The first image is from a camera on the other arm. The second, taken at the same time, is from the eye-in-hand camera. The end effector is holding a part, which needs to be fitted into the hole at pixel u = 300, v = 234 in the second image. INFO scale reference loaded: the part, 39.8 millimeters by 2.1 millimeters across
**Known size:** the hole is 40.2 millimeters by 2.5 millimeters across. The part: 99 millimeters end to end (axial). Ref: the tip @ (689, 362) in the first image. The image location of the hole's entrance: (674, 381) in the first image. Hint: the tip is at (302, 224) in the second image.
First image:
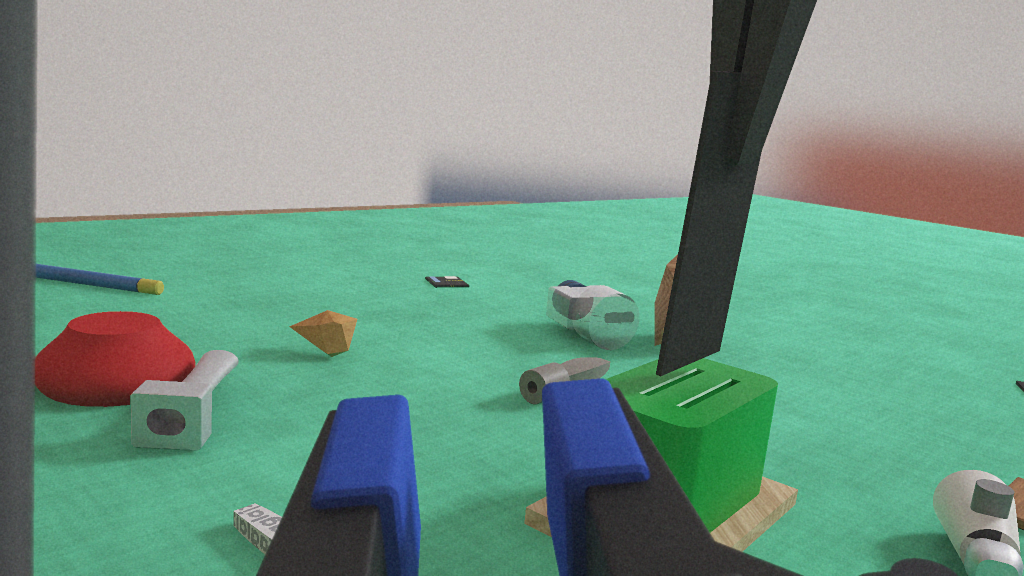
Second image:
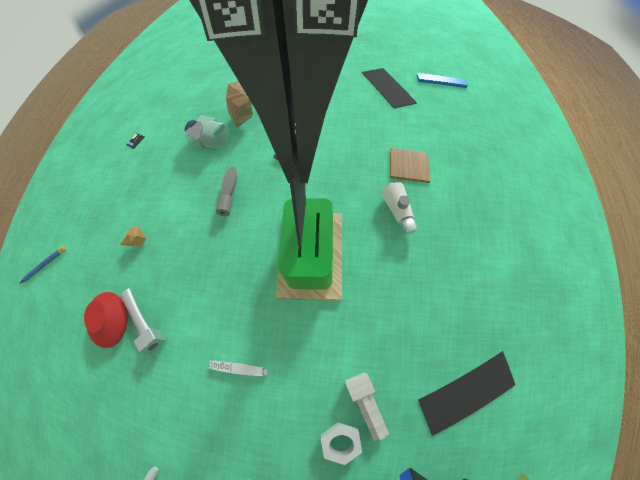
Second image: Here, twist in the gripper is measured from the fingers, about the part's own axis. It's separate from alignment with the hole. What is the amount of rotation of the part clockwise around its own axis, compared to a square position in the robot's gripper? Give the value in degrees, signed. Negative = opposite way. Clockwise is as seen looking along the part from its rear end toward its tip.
2
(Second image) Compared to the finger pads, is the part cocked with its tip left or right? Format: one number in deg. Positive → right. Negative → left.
0
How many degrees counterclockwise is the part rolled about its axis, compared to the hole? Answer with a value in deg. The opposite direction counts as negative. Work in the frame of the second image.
-3
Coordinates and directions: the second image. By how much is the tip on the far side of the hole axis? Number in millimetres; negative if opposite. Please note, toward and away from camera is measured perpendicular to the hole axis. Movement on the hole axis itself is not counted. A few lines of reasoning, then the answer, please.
The second image: tip at (302, 224), hole at (300, 234)
The first image: tip at (689, 362), hole at (674, 381)
Let g be the gap along the axis, d the offset away from the second image's camera, and s the offset to the right in the second image
s ≈ 3.4 mm
In the second image it looks 7.3 mm out along the axis: 0.43 g + 0.9 d - 0.02 s = 7.3
In the first image it looks 7.3 mm out along the axis: 0.95 g + 0.31 d - 0.05 s = 7.3
Solving: g = 6.2 mm, d = 5.2 mm
So: 5.2
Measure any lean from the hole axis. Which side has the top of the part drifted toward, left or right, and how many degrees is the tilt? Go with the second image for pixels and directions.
Right, 3°
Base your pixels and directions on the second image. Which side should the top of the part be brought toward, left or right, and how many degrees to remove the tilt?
Left, 3°
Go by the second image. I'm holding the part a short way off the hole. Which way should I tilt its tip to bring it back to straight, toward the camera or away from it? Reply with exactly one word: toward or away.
toward
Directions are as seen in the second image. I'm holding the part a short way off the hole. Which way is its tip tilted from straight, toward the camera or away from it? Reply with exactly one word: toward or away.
away
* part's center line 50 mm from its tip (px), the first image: (716, 224)
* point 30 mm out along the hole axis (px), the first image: (685, 298)
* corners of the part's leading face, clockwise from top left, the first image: (655, 374), (714, 349), (719, 351), (660, 376)
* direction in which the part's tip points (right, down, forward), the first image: [-0.11, 0.94, 0.31]
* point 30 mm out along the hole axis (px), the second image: (295, 217)
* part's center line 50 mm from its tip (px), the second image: (299, 194)
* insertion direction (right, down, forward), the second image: [0.06, 0.38, 0.92]
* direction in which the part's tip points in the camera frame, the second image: [-0.01, 0.33, 0.94]
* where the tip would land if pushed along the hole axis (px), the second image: (303, 228)
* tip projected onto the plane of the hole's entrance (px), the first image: (686, 379)
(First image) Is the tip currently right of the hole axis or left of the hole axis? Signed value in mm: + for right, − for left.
4.2
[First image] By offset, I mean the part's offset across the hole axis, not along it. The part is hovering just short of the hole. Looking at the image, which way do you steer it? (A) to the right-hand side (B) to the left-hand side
B
